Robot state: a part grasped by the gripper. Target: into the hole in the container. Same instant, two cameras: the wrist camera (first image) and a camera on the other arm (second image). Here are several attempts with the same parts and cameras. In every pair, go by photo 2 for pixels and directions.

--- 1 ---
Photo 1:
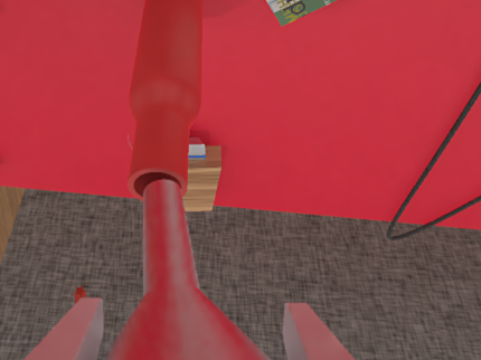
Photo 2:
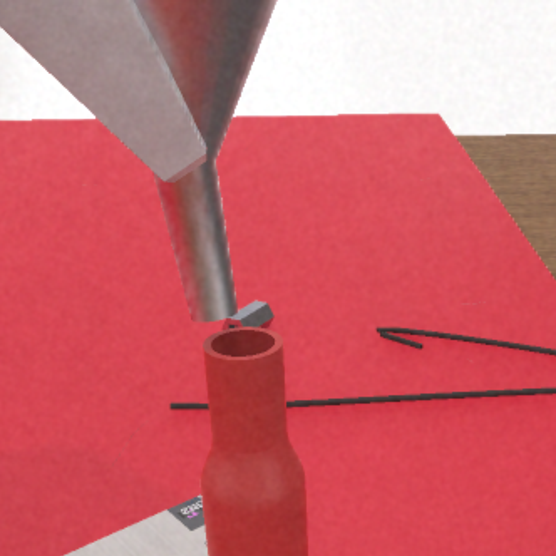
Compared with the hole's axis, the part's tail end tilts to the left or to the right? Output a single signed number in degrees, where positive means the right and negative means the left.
-6.4
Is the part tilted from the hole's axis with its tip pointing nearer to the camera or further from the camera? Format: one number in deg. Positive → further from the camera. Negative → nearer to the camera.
-8.1
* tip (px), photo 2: (214,315)

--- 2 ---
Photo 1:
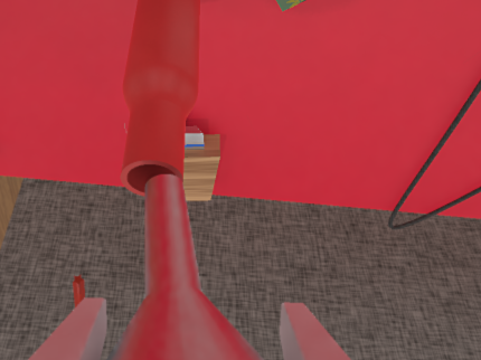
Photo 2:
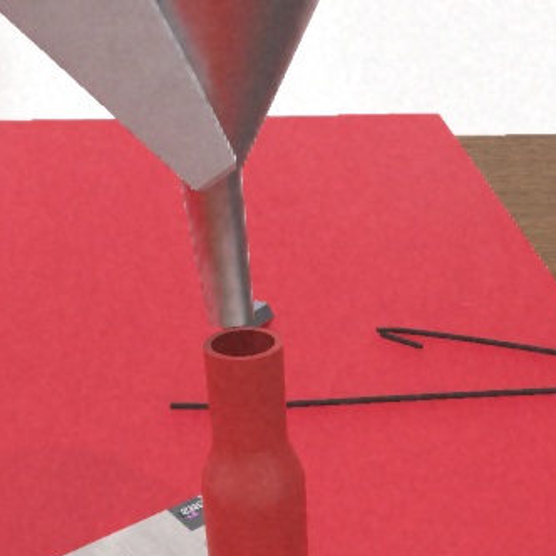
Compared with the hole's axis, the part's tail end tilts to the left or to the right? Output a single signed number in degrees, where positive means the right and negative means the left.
-3.5
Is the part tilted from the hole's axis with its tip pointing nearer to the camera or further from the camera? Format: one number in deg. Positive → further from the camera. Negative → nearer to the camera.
-7.5
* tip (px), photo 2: (231,320)

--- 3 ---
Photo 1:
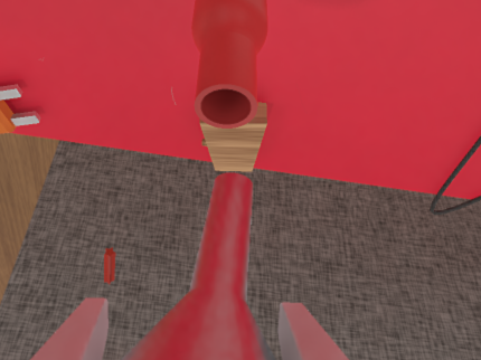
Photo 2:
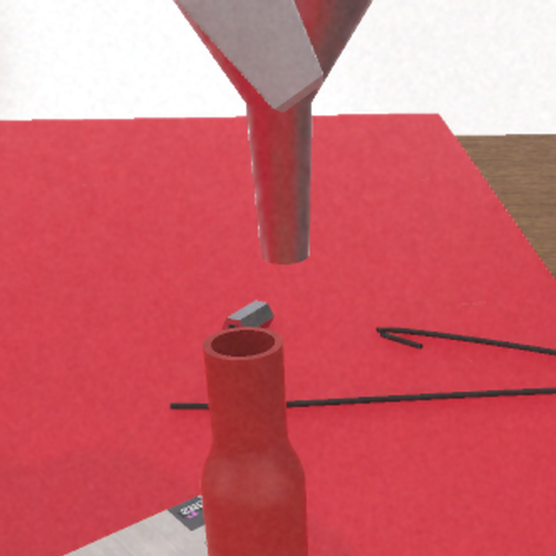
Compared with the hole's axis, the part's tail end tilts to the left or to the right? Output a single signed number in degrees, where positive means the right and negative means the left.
-0.1
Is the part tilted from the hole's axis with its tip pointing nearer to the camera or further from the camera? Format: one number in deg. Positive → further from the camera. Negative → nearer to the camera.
5.5
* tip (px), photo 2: (285,254)
